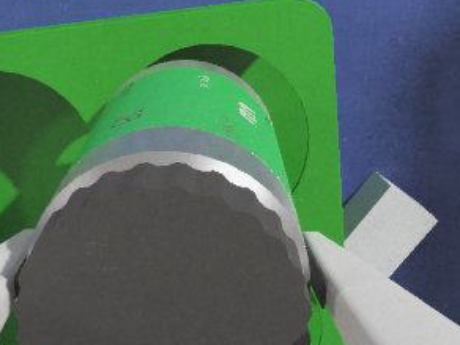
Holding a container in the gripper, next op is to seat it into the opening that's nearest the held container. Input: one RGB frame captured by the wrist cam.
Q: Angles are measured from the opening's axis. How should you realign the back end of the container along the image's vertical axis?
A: Tilt it up

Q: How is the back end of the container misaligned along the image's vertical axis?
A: Tilted down

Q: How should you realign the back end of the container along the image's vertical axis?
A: Tilt it up

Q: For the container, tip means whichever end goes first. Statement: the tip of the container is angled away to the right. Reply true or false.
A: true

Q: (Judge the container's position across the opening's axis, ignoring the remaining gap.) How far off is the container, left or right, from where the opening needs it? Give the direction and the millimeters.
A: 8 mm left

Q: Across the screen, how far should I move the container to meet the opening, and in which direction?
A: 8 mm to the right
